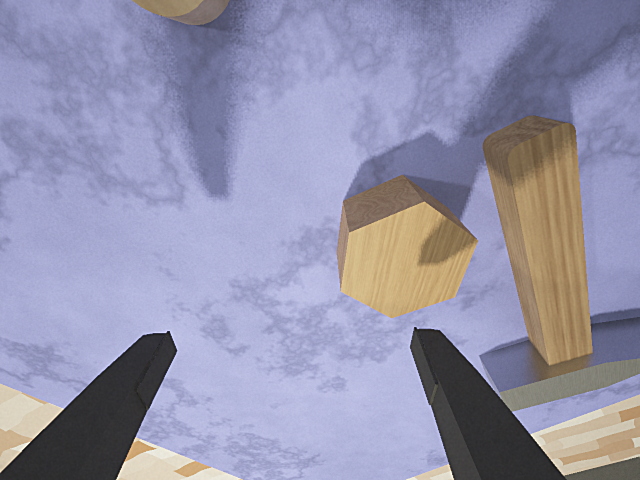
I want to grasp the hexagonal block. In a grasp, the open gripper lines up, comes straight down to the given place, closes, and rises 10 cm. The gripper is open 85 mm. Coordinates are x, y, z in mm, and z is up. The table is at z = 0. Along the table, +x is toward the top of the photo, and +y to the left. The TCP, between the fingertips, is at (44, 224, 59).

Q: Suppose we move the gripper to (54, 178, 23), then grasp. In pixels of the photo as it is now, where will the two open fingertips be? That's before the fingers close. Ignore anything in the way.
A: (305, 257) and (494, 254)

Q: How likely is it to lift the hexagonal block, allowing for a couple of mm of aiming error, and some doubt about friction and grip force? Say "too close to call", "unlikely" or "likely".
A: likely
